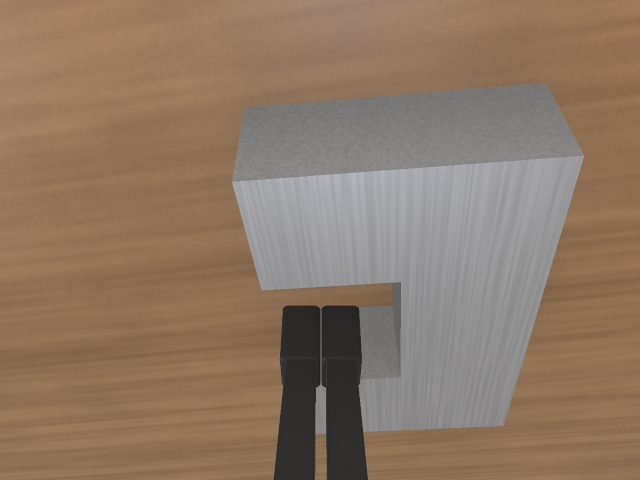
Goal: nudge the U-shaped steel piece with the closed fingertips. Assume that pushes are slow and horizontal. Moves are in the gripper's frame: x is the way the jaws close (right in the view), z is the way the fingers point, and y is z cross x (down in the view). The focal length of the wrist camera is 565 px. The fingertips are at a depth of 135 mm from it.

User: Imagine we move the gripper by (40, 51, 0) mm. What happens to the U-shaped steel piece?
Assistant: It slides, and turns counterclockwise by about 30° (seen from above).

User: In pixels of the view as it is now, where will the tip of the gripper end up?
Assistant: (452, 420)

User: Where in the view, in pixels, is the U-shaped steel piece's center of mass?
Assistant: (412, 294)

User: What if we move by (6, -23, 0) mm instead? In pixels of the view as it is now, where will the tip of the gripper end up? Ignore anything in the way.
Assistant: (349, 256)

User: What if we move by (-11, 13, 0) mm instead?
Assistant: (278, 350)

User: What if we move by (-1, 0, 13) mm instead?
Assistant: (317, 279)
